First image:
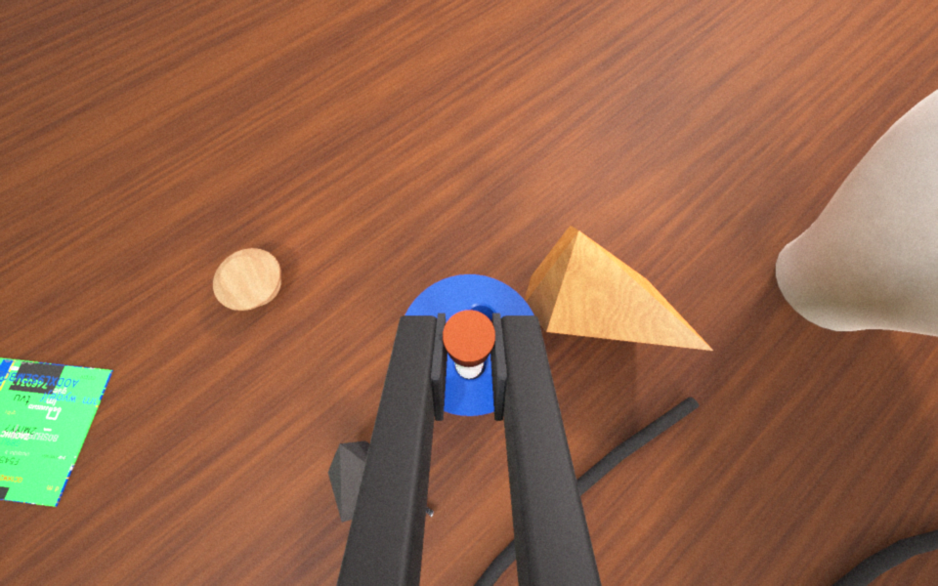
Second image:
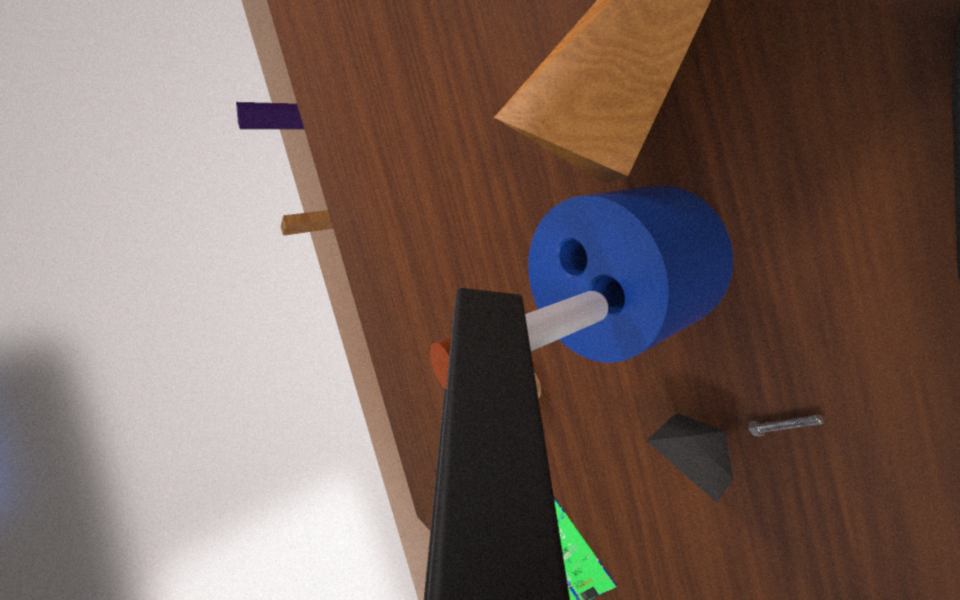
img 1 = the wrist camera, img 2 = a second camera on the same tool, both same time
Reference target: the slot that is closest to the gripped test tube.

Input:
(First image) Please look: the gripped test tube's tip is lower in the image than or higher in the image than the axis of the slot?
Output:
lower

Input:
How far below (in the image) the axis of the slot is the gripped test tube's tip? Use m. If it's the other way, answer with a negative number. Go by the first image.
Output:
0.002

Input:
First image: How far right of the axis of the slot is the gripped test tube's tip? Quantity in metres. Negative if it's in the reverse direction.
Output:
-0.001

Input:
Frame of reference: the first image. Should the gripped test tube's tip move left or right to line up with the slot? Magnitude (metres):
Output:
right, 0.001 m
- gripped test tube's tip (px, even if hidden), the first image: (469, 365)
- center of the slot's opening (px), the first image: (470, 363)
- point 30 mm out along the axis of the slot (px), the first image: (470, 351)
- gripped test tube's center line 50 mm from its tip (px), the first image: (469, 340)
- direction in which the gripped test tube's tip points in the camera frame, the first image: [0.00, 0.31, 0.95]
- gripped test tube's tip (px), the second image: (596, 305)
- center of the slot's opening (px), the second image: (606, 295)
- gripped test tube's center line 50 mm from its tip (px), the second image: (464, 358)
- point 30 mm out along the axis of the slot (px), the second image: (539, 321)
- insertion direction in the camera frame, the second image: [0.81, -0.25, 0.53]
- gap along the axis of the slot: 0.007 m
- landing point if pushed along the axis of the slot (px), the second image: (609, 300)
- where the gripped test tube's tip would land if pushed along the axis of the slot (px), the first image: (469, 367)
